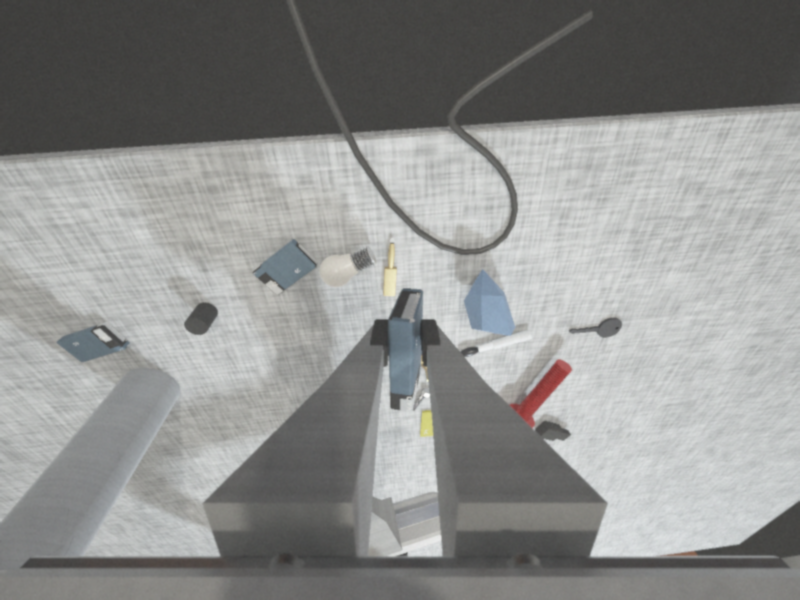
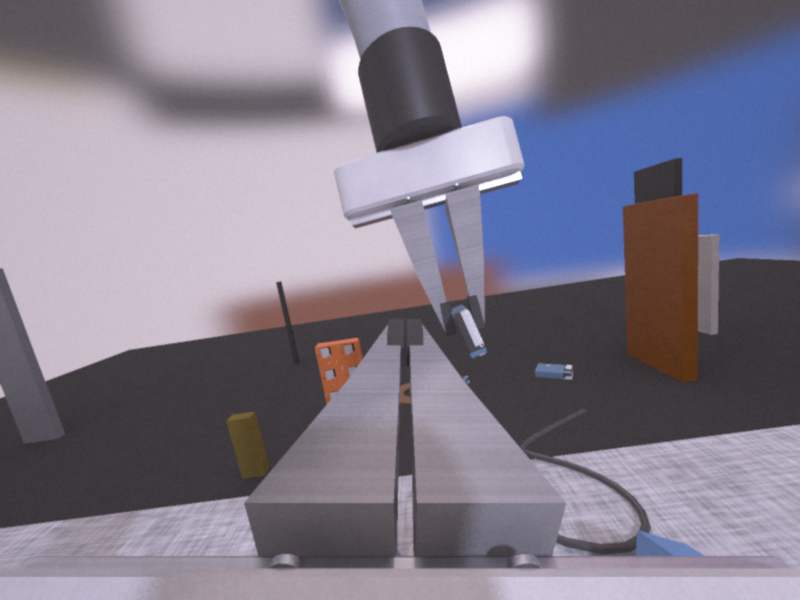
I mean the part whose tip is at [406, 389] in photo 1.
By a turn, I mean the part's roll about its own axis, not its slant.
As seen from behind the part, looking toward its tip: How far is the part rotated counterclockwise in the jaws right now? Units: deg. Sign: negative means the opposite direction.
-10.2

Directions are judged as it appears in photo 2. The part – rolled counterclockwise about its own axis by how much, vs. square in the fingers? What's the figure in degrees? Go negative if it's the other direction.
10.2

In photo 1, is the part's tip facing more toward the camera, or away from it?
Away

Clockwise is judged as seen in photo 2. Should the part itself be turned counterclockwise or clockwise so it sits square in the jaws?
Clockwise

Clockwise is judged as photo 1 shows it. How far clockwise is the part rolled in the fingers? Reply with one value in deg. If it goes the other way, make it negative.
10.2
